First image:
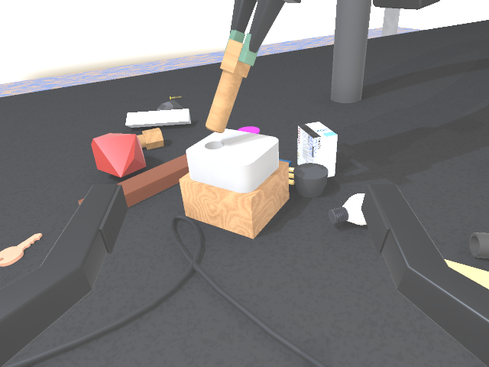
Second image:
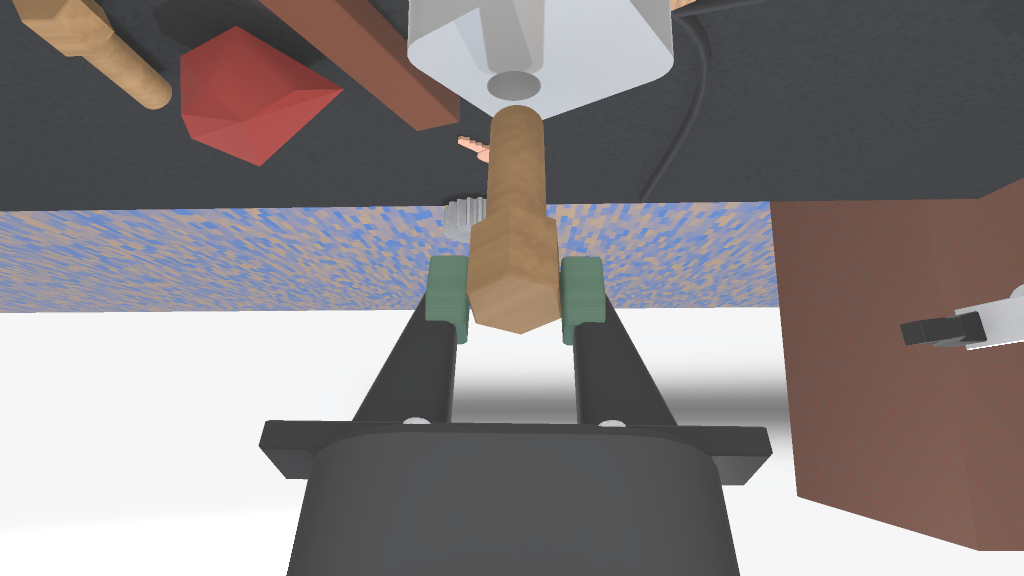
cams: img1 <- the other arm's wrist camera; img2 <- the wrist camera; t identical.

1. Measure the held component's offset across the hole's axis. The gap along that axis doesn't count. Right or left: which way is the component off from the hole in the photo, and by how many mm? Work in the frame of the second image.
Right, 1 mm
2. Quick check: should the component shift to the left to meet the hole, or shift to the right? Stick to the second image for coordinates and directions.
It should shift to the left.
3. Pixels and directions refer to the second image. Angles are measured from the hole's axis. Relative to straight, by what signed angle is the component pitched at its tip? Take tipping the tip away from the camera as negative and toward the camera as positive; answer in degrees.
-26°
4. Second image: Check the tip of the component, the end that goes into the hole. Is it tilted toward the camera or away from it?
Away from it
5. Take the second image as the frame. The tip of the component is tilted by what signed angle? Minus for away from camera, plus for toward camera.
-26°
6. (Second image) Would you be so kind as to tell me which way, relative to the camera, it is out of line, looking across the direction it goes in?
Toward the camera
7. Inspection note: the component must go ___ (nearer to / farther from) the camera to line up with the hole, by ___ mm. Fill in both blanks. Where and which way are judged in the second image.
Farther from, 1 mm
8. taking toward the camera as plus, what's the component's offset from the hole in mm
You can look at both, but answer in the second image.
+1 mm
